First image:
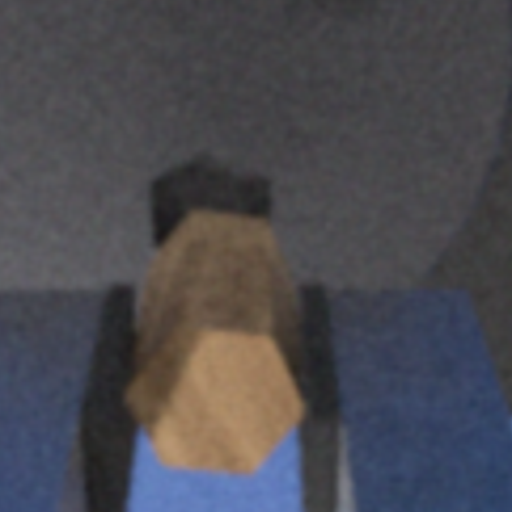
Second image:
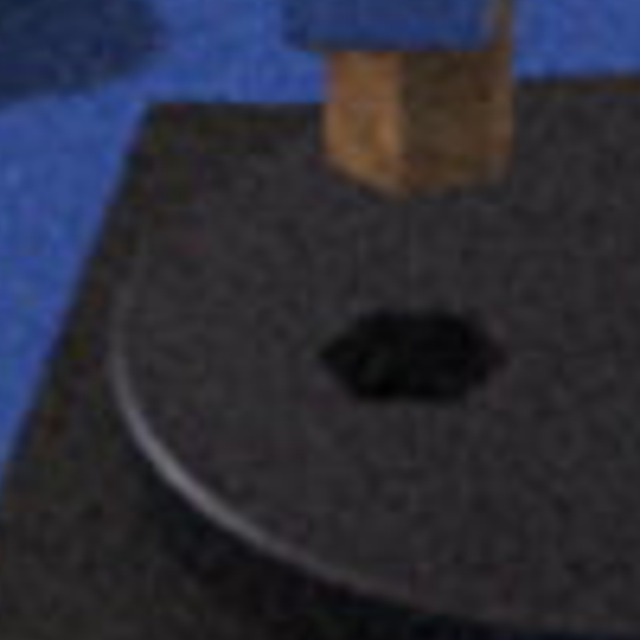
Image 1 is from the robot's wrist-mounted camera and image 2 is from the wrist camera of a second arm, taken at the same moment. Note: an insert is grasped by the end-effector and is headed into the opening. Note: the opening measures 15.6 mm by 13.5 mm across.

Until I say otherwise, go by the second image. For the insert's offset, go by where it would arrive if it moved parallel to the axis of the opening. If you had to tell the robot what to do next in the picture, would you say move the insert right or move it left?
I'd say move it left.
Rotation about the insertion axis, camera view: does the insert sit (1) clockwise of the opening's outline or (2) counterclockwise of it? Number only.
2
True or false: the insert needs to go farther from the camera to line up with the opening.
True
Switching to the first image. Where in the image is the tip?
[221, 274]
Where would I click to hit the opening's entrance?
[211, 213]
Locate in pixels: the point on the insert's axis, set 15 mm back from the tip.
[218, 337]
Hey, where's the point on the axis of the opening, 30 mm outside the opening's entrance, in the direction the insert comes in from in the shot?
[202, 333]
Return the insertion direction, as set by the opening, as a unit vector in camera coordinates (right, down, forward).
[0.00, -0.46, 0.89]
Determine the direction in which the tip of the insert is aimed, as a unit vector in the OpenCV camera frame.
[0.00, -0.42, 0.91]
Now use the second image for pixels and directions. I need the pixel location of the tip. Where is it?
[420, 149]
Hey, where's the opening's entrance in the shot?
[413, 356]
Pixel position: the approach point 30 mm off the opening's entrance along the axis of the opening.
[404, 9]
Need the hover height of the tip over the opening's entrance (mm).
19.2 mm
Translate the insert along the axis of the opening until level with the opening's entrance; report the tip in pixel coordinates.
[425, 367]
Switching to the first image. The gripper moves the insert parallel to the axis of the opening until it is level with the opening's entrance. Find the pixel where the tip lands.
[224, 204]
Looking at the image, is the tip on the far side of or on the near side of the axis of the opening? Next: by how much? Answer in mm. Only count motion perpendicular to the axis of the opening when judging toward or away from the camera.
Near side, 1.2 mm
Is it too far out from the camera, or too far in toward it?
Too far in toward the camera, 1.2 mm.
